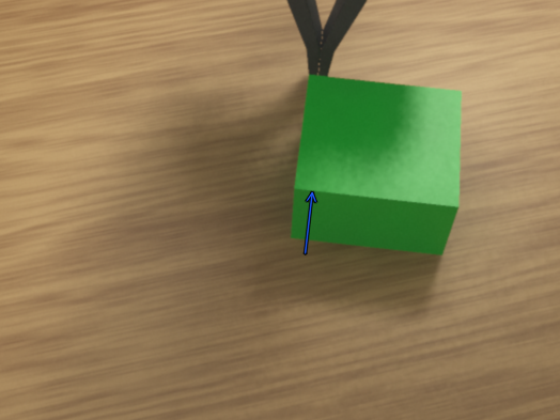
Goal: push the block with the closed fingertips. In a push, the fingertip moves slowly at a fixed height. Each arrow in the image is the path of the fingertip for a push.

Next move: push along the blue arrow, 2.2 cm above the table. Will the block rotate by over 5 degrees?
Yes

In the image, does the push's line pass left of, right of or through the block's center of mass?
Left of it

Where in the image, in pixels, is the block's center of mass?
[375, 164]

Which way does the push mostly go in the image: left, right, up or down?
up

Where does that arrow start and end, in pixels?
From [305, 253] to [312, 192]
